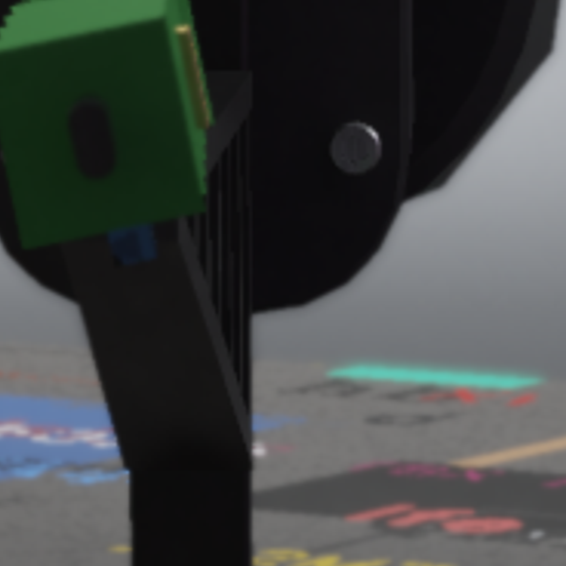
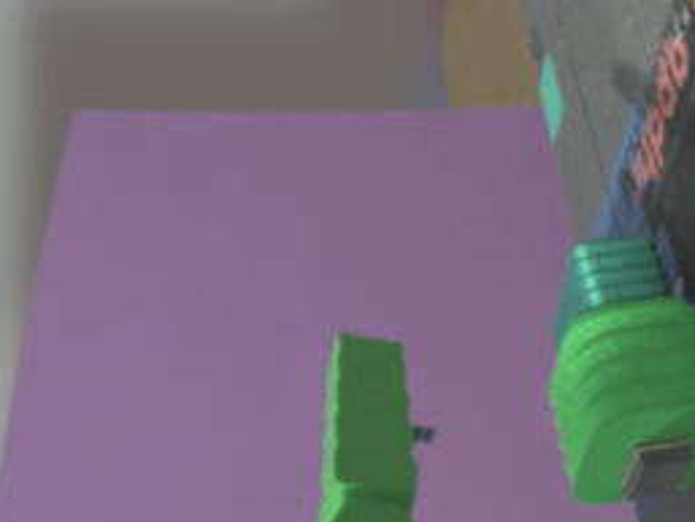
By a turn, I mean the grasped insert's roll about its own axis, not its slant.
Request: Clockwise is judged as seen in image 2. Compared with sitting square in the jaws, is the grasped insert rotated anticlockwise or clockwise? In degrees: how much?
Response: 11 degrees clockwise

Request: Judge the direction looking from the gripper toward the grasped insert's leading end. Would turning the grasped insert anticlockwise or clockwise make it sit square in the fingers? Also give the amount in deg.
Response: 11 degrees anticlockwise
